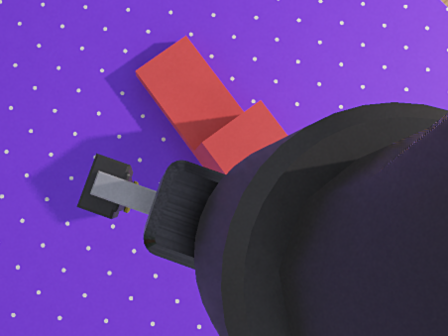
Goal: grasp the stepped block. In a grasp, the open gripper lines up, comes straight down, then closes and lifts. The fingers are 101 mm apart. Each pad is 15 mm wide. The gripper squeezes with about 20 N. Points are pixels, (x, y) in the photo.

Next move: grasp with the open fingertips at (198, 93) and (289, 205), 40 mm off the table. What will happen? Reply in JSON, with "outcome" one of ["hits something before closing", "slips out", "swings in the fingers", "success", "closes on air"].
{"outcome": "success"}
